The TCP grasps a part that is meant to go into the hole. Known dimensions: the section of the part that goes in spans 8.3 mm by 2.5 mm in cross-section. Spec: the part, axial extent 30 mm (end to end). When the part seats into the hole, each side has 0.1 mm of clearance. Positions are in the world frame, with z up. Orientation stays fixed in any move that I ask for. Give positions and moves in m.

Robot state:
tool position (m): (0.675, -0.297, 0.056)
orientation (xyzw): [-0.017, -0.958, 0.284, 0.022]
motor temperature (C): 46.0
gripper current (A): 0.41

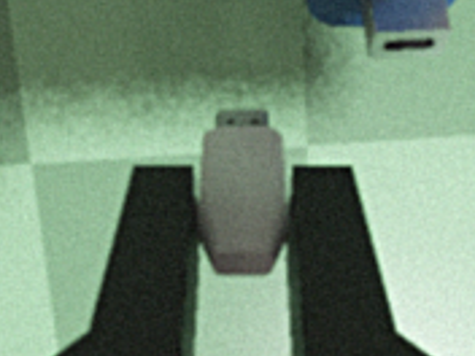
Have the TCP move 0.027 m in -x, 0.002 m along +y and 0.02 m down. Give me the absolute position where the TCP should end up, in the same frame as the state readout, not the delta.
(0.648, -0.295, 0.036)
